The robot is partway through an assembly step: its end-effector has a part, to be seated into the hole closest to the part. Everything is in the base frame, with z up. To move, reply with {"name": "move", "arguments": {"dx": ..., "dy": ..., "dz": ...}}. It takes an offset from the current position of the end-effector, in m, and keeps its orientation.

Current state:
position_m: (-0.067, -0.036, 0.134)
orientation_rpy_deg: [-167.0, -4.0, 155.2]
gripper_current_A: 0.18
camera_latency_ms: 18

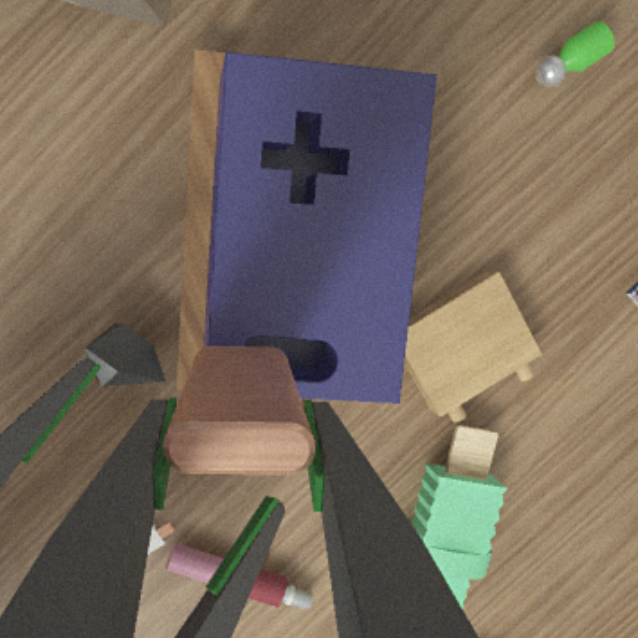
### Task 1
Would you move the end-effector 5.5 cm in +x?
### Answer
{"name": "move", "arguments": {"dx": 0.055, "dy": 0.000, "dz": 0.000}}
